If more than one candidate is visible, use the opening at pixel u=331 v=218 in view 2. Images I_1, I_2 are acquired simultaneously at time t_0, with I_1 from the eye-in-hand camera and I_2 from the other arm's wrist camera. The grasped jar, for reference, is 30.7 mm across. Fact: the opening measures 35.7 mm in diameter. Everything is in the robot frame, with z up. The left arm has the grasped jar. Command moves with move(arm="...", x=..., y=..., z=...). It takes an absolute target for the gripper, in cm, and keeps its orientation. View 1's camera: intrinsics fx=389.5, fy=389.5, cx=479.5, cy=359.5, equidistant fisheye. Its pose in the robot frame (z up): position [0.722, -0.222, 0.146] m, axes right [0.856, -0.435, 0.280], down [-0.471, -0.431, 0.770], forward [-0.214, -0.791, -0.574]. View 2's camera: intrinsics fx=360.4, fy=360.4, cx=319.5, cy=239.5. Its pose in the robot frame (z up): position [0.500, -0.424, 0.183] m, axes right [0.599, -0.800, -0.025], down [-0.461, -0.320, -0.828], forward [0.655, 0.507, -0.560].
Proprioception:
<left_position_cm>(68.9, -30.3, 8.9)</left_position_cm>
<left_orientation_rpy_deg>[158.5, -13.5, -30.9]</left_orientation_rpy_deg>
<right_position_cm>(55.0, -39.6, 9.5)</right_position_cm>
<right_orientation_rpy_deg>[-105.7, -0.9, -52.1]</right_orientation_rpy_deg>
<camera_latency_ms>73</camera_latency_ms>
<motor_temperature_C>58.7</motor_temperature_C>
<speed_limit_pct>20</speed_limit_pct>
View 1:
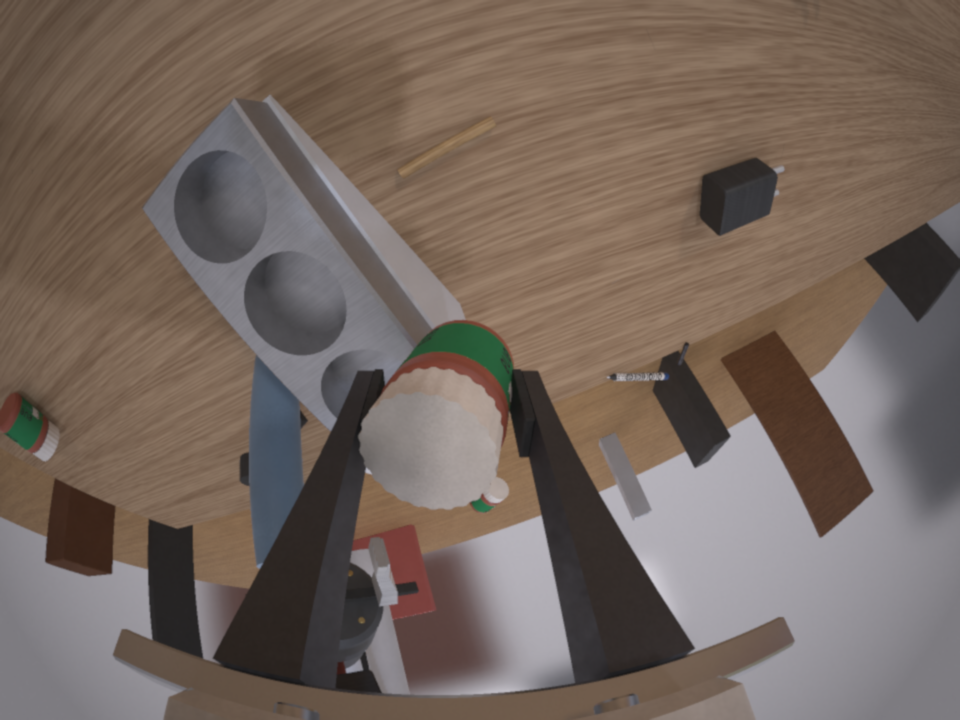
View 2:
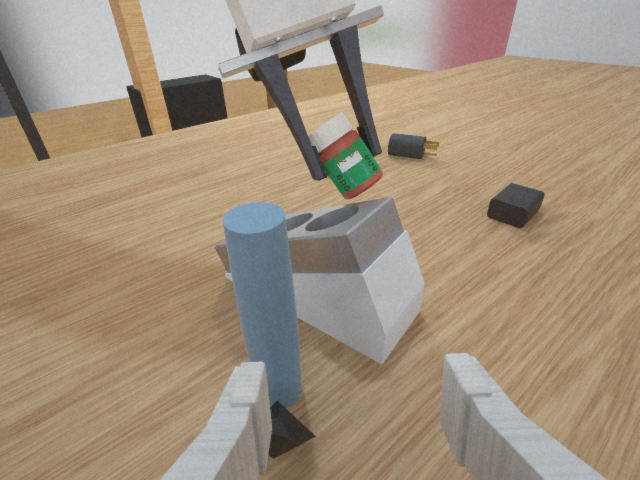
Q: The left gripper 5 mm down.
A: move(arm="left", x=68.9, y=-30.3, z=8.4)
